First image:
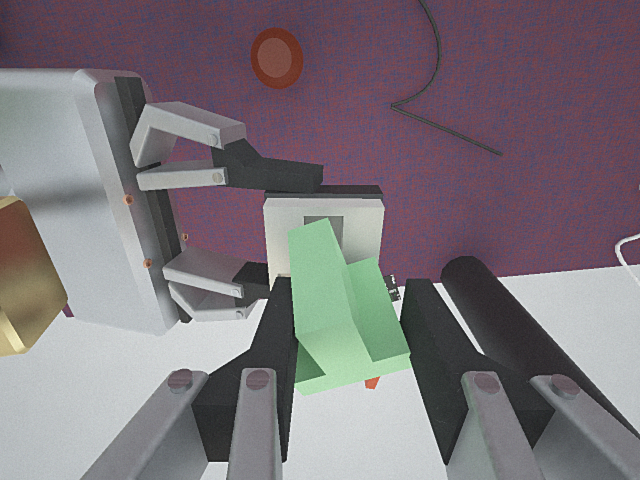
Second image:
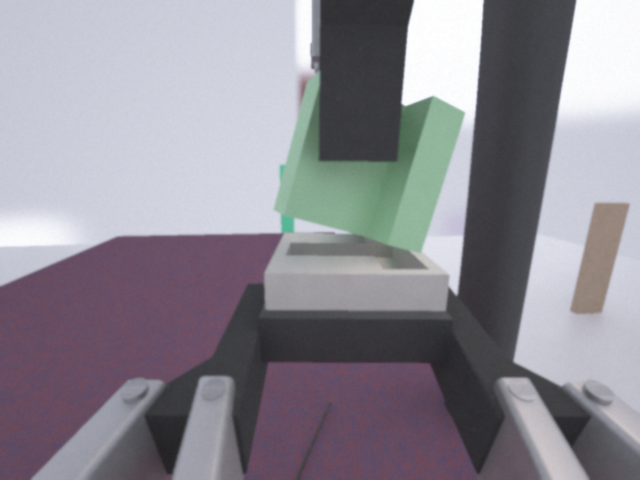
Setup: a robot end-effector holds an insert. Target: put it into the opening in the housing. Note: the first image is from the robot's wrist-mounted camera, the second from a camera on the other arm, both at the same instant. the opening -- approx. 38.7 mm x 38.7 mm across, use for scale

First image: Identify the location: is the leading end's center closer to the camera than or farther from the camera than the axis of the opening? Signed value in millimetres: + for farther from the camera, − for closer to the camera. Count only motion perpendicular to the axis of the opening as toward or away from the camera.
-4.3
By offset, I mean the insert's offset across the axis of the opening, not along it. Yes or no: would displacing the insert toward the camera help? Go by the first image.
No
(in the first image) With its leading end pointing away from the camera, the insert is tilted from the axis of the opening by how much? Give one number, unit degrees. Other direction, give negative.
-16
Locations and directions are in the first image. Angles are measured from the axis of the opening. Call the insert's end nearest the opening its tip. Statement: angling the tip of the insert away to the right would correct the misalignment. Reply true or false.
true
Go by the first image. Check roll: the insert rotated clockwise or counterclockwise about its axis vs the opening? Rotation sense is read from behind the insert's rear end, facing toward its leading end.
Counterclockwise
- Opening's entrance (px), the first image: [323, 259]
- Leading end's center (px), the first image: [323, 259]
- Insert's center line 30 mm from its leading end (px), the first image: [337, 328]
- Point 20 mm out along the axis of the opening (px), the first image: [323, 288]
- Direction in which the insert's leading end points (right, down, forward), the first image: [-0.13, -0.67, 0.73]
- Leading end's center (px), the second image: [335, 227]
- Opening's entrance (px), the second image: [348, 249]
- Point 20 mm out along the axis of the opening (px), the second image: [350, 186]
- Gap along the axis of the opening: 6.9 mm
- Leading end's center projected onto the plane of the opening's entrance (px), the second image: [334, 248]
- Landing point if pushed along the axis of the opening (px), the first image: [323, 250]
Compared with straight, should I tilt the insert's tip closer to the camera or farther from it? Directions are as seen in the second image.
Farther from the camera.
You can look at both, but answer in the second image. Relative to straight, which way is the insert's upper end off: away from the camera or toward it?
Its upper end is off away from the camera.
